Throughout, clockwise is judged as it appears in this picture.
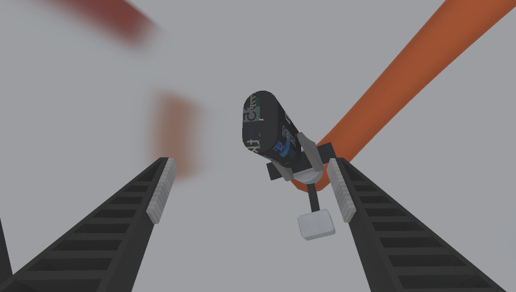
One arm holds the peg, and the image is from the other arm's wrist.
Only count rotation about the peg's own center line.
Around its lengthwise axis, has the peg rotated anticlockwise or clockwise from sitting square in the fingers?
clockwise
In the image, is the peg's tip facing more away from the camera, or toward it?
toward
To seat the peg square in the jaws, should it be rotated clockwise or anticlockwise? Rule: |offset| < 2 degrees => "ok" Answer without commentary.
anticlockwise
